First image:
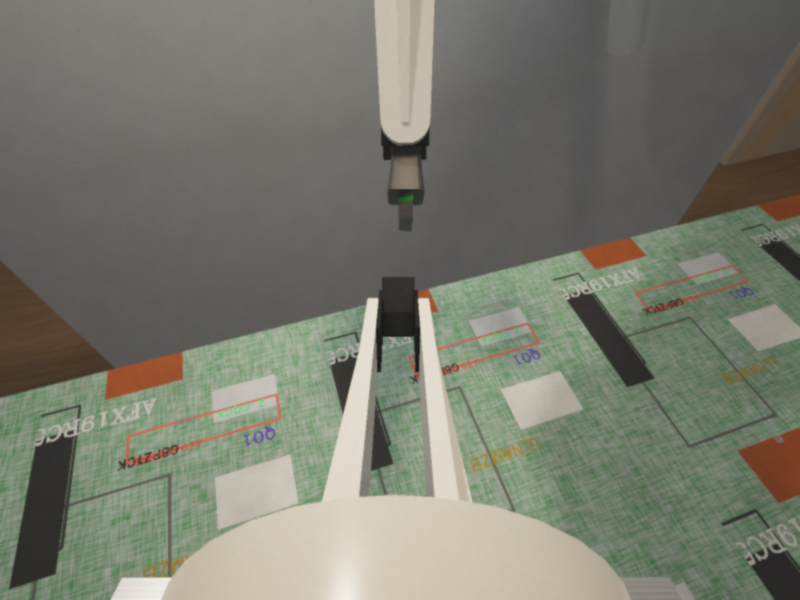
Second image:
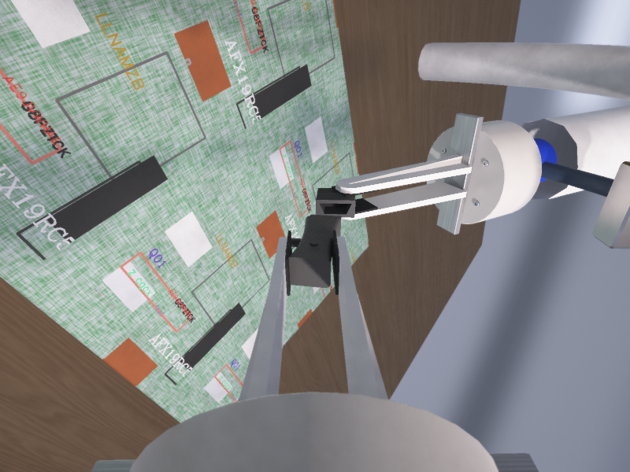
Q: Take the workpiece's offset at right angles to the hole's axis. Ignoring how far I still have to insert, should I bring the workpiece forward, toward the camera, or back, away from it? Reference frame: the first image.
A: I should bring it forward.

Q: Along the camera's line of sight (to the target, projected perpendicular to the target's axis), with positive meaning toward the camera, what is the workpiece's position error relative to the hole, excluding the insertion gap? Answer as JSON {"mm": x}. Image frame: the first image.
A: {"mm": -5.4}

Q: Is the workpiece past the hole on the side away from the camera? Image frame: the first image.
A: Yes

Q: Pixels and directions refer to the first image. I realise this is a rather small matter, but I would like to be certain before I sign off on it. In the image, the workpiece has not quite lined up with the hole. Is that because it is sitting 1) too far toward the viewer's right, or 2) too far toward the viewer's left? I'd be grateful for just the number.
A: 1

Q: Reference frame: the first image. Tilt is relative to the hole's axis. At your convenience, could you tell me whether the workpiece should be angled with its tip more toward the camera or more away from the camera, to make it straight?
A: Away
